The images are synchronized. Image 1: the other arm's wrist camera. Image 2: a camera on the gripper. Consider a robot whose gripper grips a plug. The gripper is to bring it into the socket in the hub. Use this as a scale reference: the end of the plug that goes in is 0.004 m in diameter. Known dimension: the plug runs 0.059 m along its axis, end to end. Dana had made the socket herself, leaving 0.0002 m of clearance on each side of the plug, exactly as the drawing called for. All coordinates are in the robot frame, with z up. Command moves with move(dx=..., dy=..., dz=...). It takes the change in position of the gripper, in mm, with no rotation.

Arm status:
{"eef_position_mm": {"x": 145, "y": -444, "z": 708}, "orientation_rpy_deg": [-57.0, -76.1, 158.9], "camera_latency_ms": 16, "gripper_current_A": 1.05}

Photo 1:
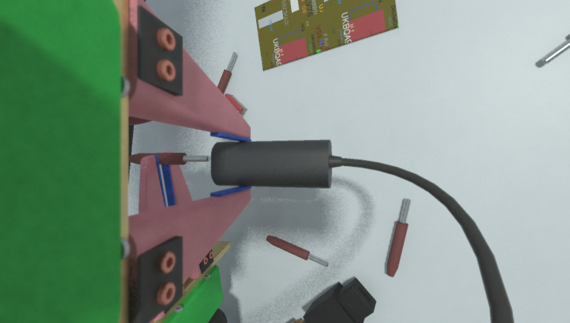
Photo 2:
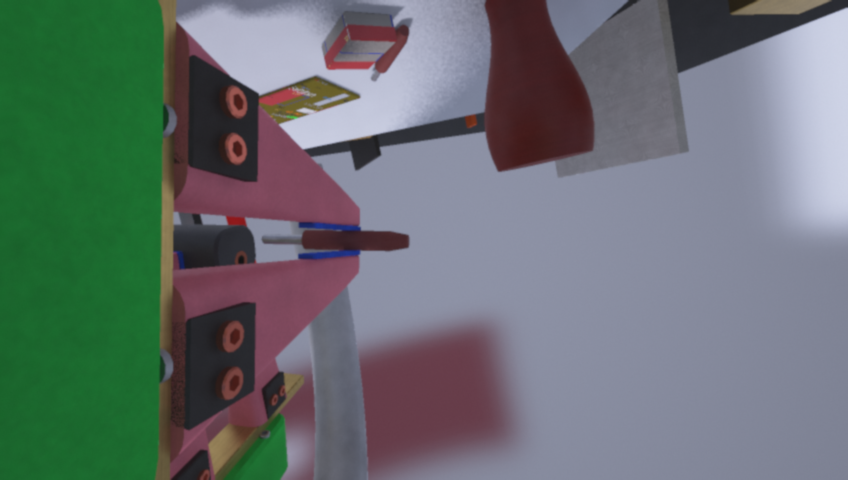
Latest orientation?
[-57.0, -76.1, 158.9]
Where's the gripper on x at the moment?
145 mm
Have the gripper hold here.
move(dx=0, dy=0, dz=0)
